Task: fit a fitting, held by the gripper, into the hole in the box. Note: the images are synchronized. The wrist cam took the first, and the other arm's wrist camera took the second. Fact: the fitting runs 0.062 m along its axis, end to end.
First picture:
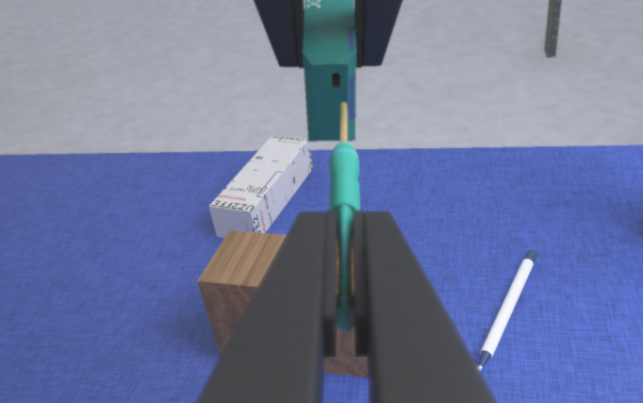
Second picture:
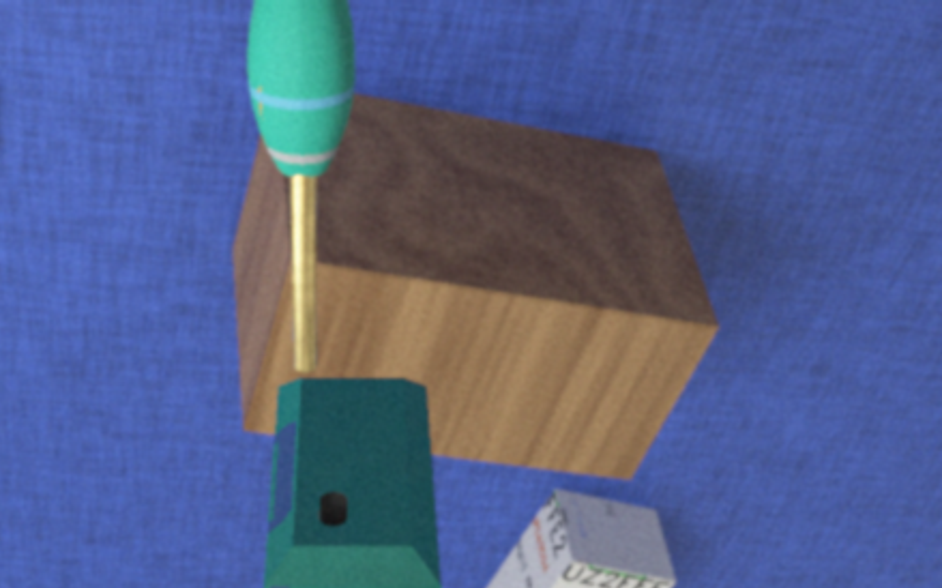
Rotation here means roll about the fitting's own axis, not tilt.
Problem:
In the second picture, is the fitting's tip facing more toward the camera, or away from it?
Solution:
away
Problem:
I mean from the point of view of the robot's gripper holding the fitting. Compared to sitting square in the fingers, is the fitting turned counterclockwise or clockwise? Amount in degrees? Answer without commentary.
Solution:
counterclockwise, 1°
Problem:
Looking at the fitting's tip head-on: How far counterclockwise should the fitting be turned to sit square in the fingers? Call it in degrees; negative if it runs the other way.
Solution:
1
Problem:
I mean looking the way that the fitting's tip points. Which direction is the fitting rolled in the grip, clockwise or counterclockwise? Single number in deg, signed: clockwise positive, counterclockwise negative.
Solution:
-1
